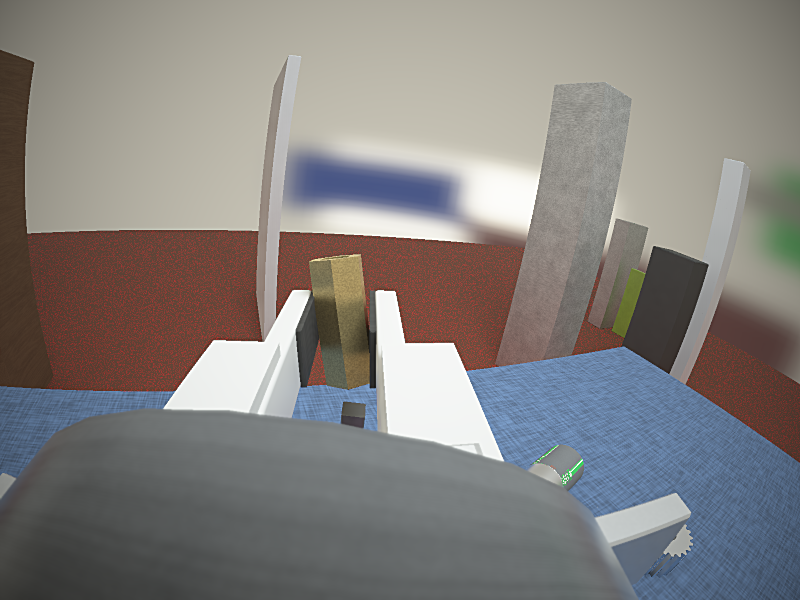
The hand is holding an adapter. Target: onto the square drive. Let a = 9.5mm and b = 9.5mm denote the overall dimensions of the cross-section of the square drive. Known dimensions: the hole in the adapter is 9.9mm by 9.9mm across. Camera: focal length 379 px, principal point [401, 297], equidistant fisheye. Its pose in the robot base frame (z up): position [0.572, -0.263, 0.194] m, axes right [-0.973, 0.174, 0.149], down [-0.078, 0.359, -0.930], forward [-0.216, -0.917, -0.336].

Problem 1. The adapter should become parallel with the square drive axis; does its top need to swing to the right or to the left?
Right
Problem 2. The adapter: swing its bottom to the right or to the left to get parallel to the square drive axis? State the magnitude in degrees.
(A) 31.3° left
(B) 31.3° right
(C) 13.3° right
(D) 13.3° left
D
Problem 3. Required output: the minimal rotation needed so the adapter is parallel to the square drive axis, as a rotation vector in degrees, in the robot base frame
[-12, -12, 0]
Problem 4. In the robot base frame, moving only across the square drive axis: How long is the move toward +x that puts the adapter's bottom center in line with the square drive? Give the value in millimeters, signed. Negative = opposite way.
-2
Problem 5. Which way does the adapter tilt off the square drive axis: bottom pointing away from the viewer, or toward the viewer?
Toward
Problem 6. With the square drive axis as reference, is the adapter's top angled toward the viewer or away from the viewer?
Away
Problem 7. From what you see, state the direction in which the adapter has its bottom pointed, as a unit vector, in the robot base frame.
[-0.21, 0.20, -0.96]
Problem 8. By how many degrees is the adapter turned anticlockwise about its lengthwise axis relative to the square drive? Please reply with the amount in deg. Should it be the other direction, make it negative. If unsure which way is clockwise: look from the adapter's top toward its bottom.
-2.4
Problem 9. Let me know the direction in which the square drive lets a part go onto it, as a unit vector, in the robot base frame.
[0.00, 0.00, -1.00]
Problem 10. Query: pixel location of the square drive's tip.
[353, 409]
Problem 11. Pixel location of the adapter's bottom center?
[351, 379]
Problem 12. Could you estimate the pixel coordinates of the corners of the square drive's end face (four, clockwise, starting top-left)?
[343, 401], [365, 403], [365, 417], [341, 415]
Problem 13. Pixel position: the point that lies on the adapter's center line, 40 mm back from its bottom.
[337, 275]
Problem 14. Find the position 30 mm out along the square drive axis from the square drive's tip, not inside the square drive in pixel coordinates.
[361, 344]
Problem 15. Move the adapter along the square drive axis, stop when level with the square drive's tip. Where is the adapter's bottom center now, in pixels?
[348, 410]
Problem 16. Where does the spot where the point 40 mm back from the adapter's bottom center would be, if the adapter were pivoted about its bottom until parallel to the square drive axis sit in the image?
[362, 280]
